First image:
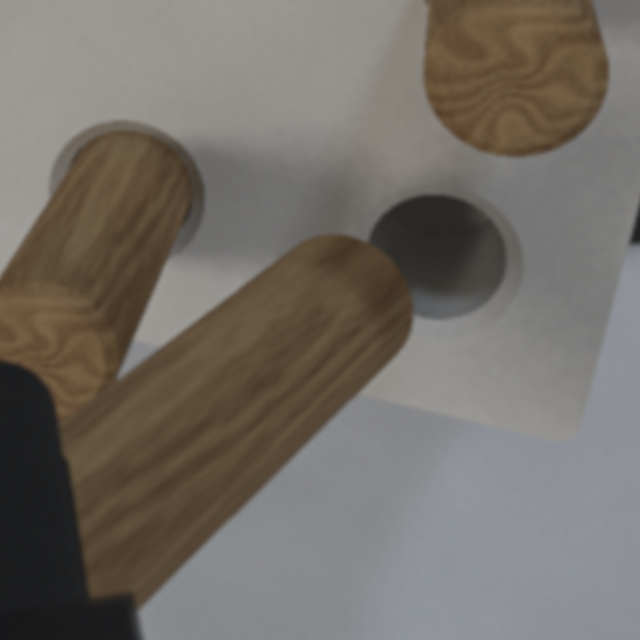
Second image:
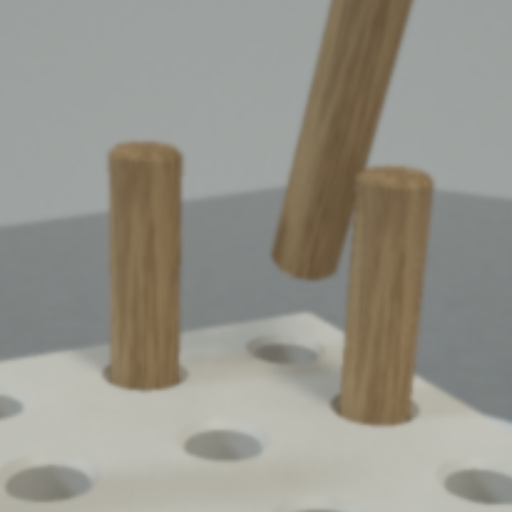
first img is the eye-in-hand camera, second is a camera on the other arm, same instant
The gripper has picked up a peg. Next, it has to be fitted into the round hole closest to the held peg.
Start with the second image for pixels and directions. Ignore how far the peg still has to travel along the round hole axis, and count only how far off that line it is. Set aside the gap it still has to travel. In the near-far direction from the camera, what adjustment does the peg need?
Move it farther from the camera.

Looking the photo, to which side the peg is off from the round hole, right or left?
Right

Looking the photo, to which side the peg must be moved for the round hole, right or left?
Left

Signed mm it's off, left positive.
-3 mm

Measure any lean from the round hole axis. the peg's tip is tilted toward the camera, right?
no

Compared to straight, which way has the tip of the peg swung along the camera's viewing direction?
Away from the camera

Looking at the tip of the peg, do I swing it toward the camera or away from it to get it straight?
Toward

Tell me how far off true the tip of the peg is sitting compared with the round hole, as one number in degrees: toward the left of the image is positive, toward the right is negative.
10°
